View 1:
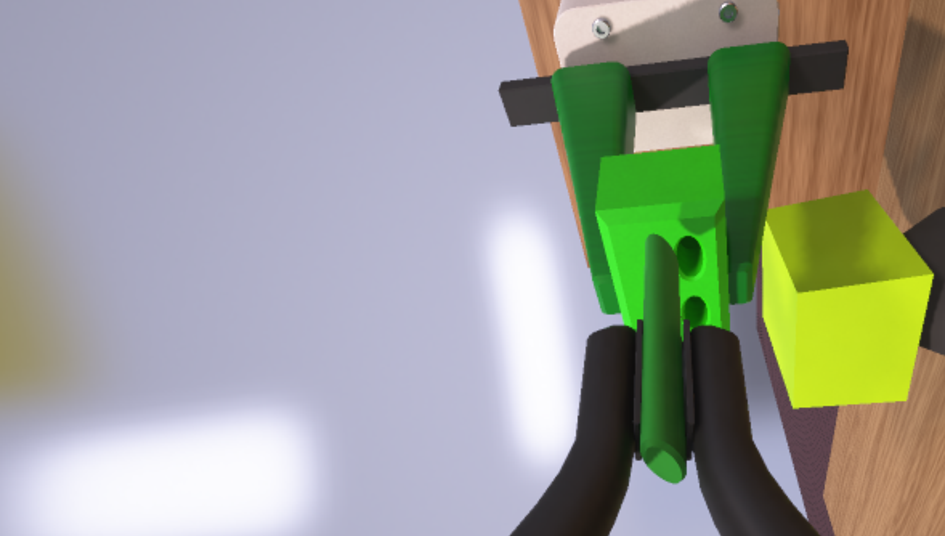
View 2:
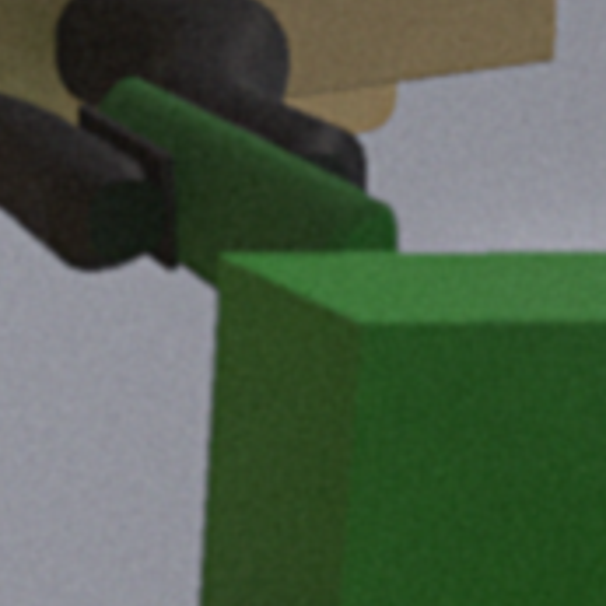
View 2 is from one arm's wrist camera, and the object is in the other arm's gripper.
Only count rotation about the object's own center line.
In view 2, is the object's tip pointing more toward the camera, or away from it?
Toward
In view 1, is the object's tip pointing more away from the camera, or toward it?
Away
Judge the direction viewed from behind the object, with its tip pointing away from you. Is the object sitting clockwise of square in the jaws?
No
